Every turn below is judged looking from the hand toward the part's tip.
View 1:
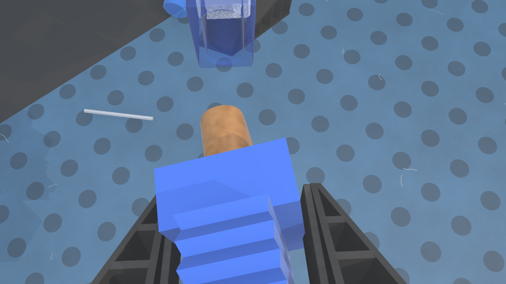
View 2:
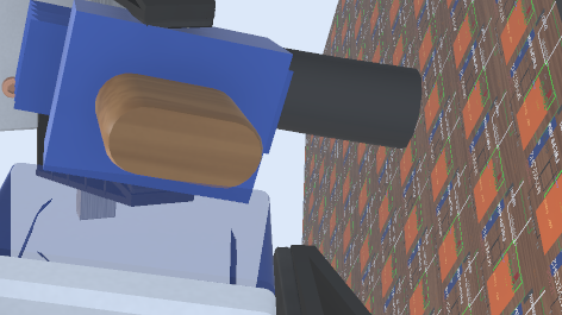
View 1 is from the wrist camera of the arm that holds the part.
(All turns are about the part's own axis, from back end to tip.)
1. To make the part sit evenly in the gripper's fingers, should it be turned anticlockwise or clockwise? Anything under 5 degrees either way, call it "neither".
clockwise
